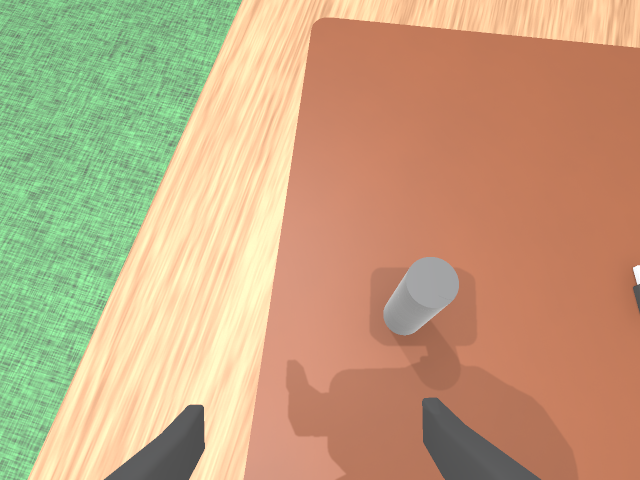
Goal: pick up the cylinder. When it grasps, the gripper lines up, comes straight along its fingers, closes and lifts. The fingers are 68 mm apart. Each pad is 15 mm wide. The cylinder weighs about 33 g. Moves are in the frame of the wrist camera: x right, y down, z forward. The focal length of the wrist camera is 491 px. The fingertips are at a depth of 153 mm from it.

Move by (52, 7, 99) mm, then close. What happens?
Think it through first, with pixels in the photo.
Open fingertips: (350, 367) and (482, 363)
Their height above the table: 40 mm
Way in: clear.
Between the pads: nothing. They close 16 mm to the side of it.
Answer: The fingers miss it, and close on air.

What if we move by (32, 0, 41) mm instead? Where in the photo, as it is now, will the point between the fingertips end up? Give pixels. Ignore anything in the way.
(395, 385)

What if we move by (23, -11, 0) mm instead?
(386, 390)
